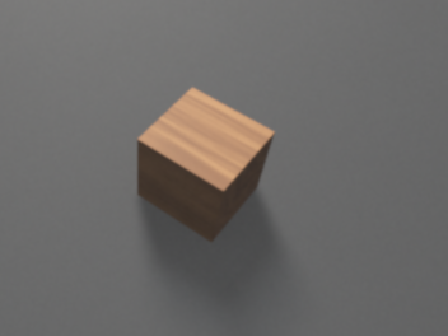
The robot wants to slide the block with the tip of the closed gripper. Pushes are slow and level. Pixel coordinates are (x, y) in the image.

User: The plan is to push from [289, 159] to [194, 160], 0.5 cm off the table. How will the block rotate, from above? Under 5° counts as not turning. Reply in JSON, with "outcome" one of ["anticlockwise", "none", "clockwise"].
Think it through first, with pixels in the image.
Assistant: In the image, it goes mostly left.
The center of mass is at [201, 165]. Projected to the push's height, it's at [198, 183].
The push's line passes above the center of mass.
Pushing left, above the center of mass, turns it counterclockwise.
Answer: {"outcome": "anticlockwise"}
